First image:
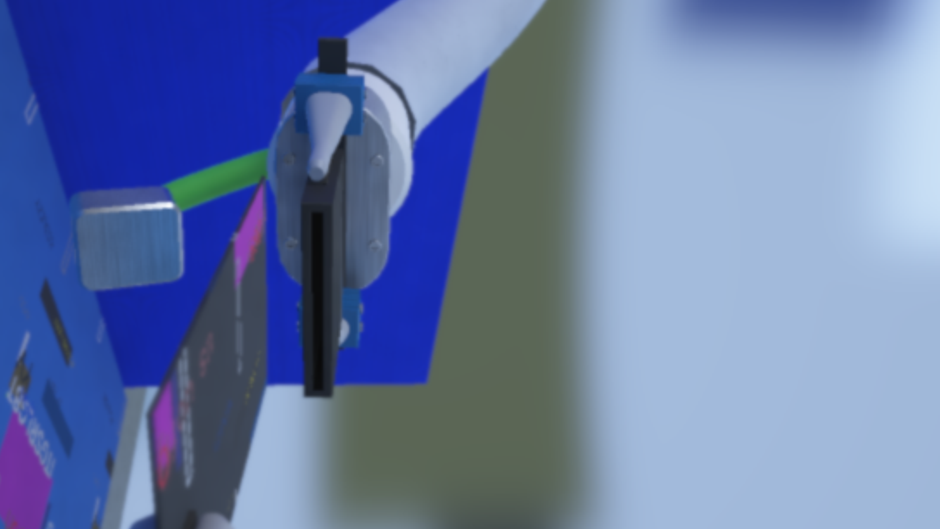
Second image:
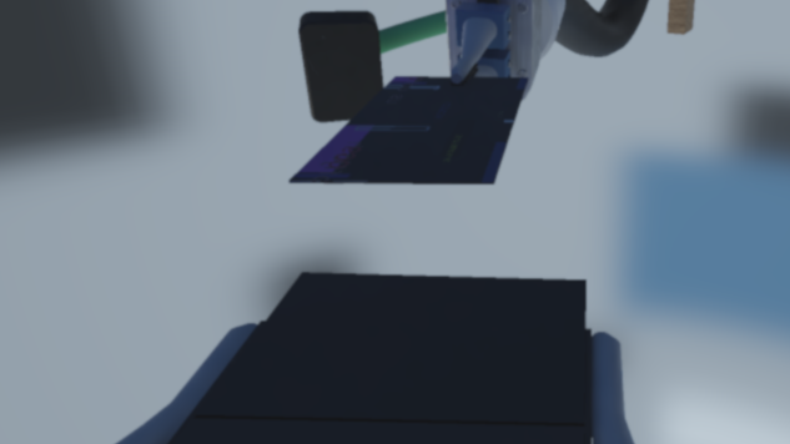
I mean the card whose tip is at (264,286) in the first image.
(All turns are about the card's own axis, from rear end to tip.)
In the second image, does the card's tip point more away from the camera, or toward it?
Toward
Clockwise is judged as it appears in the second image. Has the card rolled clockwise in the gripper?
No
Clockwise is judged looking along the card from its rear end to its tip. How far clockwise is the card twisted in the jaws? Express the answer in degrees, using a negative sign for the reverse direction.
3
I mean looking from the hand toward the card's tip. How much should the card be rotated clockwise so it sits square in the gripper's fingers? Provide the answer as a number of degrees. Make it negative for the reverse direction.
-3
